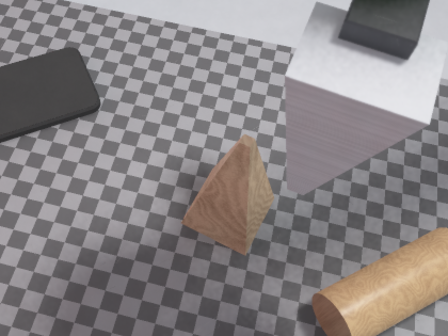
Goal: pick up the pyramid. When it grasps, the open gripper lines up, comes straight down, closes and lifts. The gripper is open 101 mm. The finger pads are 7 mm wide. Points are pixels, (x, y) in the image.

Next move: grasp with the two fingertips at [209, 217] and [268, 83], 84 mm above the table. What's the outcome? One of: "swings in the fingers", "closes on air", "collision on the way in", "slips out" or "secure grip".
secure grip
